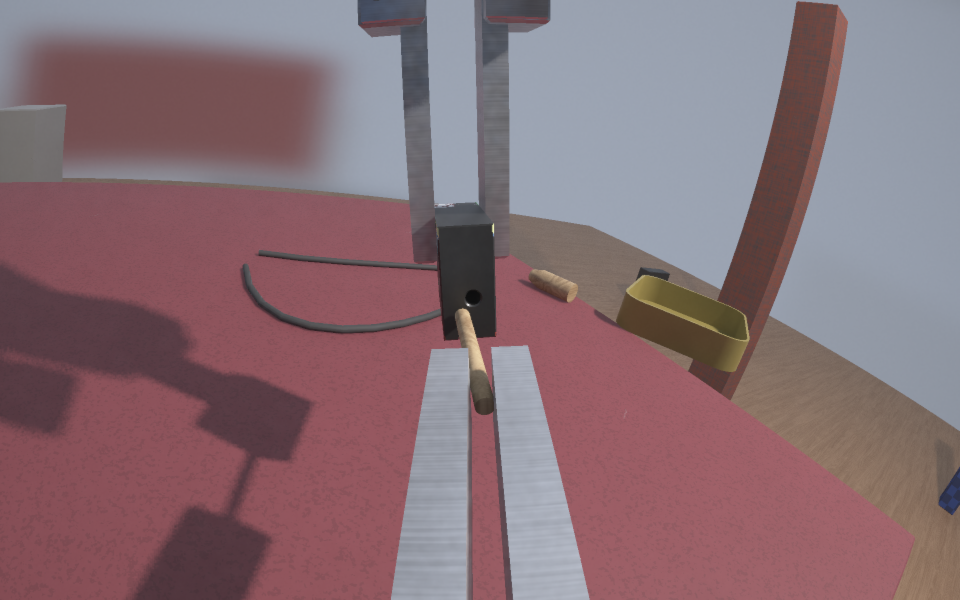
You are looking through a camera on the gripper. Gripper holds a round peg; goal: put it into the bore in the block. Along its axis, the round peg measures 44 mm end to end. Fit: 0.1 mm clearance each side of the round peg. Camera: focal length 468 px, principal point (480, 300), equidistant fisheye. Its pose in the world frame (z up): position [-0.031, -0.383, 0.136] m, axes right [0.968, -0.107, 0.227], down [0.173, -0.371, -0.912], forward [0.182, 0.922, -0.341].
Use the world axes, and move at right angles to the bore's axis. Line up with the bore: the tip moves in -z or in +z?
+z
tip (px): (462, 315)
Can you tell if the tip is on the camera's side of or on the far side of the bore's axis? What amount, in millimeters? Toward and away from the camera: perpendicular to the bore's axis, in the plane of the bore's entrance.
3.8 mm to the far side
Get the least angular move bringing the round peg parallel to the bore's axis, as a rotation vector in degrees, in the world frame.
[-2, 0, -1]
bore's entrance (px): (473, 298)
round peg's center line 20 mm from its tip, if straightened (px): (469, 346)
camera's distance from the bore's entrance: 12.9 cm
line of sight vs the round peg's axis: 24°
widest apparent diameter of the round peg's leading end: 15 px
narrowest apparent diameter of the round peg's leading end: 13 px
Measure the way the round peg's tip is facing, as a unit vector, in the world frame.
[-0.02, 1.00, -0.01]
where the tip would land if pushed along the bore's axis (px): (461, 314)
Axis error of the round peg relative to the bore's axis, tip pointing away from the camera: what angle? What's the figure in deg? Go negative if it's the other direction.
-2
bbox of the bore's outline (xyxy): [465, 290, 480, 305]
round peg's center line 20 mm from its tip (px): (470, 348)
